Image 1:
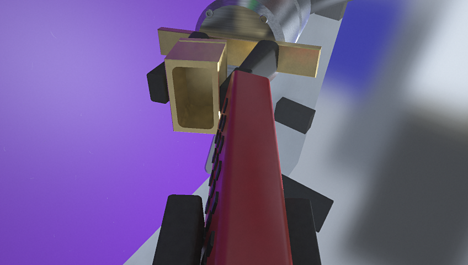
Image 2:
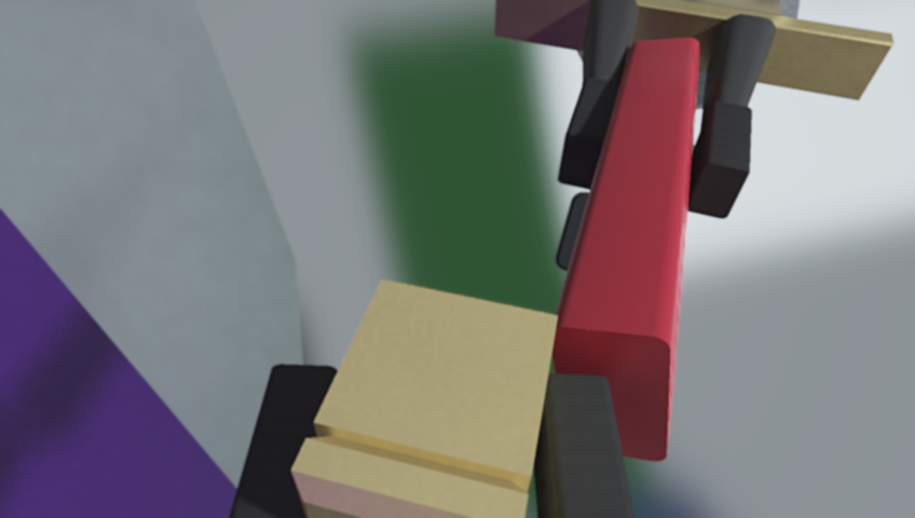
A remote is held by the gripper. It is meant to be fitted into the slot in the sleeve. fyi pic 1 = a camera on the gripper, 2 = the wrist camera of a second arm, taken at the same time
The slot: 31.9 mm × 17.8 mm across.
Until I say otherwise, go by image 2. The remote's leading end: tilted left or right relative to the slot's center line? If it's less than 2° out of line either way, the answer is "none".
Left
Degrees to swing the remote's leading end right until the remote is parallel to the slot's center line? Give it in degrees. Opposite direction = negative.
4
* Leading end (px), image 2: x=611, y=399
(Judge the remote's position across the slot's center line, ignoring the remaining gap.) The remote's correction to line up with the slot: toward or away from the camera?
Toward
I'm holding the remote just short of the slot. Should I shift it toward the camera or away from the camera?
I should shift it toward the camera.
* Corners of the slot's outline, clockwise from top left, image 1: x=171, y=66, x=211, y=68, x=214, y=129, x=178, y=127
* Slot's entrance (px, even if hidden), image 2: x=461, y=379
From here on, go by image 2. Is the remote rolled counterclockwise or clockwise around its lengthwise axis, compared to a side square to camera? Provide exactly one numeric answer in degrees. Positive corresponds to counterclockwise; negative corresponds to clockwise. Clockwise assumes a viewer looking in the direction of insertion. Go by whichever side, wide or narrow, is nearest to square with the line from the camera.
-8
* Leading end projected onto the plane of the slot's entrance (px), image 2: x=610, y=417
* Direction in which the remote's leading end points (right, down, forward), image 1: [0.04, -0.59, 0.81]
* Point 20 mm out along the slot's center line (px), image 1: x=183, y=124
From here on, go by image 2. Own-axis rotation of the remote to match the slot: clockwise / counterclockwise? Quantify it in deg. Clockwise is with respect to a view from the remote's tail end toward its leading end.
Counterclockwise, 14°
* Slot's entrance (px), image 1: x=193, y=99
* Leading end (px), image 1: x=242, y=104
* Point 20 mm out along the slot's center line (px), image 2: x=488, y=287
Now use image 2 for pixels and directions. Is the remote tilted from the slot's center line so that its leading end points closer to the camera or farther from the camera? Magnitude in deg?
Farther, 1°
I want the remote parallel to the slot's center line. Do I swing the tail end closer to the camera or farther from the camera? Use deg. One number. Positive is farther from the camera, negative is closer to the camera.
1
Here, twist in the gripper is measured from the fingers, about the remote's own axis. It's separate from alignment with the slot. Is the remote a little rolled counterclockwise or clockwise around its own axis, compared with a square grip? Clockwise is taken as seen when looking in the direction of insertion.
Clockwise
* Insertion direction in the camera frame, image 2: [-0.24, 0.67, -0.71]
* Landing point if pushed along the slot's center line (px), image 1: x=243, y=101
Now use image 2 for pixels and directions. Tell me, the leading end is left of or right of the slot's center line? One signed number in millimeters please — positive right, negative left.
22.7
